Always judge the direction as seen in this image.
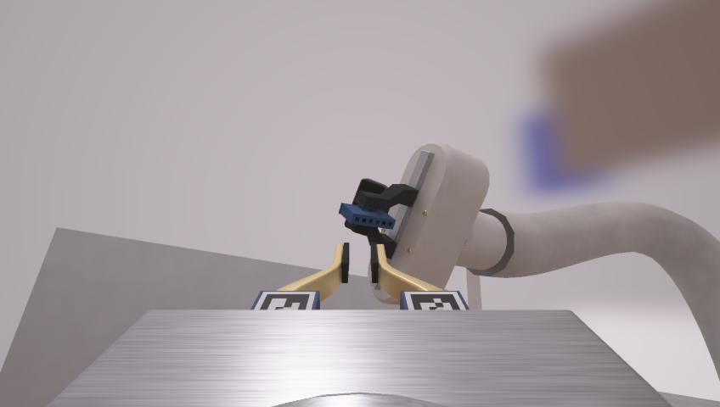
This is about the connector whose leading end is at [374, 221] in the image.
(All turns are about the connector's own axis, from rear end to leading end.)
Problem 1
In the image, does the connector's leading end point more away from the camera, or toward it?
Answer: Toward

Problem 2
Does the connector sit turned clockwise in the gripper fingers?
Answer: No
